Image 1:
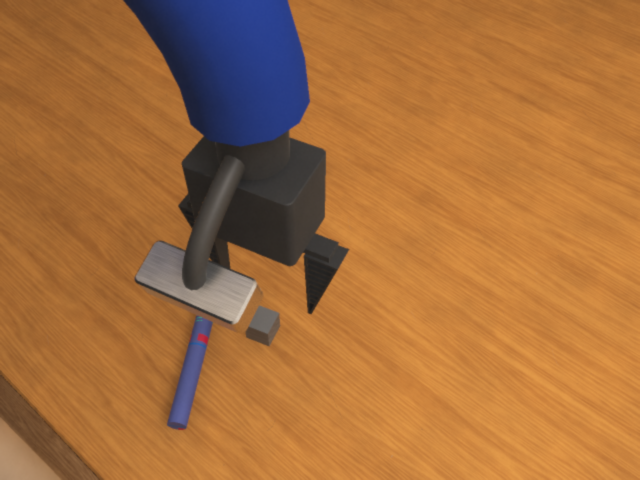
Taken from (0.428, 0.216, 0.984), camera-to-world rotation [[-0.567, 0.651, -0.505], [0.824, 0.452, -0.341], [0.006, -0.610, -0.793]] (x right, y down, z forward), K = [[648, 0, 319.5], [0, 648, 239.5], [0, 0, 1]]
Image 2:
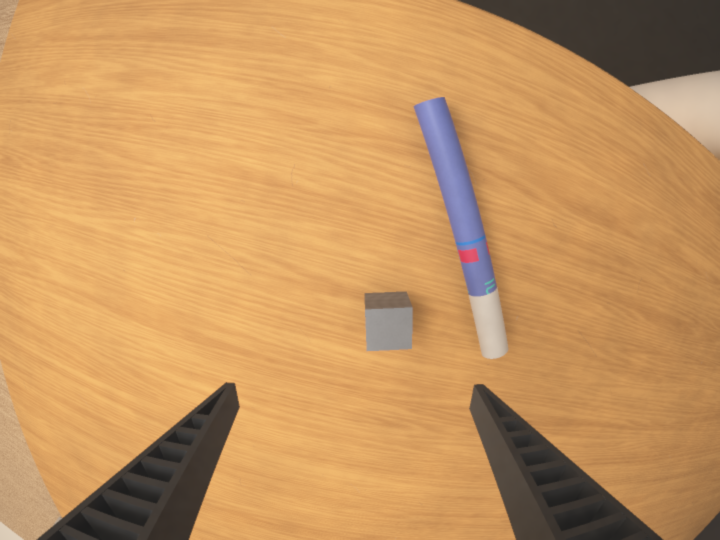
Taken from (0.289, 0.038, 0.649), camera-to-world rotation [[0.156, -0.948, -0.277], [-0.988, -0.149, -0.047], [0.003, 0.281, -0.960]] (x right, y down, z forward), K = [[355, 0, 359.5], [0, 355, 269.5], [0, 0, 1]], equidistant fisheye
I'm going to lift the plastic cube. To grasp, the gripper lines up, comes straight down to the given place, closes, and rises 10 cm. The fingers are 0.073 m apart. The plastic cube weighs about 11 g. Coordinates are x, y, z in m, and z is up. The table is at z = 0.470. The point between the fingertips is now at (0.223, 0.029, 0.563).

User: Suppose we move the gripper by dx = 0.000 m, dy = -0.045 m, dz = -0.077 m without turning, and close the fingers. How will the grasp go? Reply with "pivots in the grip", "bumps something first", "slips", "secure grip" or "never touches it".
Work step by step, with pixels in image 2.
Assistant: Open fingertips: (372, 318) and (507, 316)
Their height above the table: 0.015 m
Way in: a finger hits the plastic cube at (366, 315).
Answer: bumps something first
